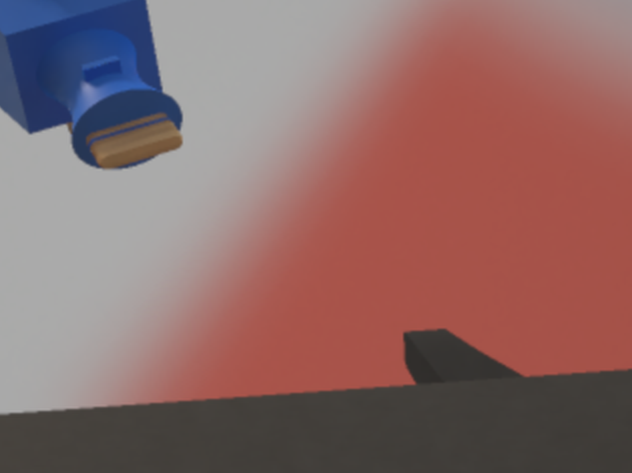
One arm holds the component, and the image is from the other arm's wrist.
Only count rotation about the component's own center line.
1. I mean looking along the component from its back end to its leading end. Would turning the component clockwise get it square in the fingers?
Yes
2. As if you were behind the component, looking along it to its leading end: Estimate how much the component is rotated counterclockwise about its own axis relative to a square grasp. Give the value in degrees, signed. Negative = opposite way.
6
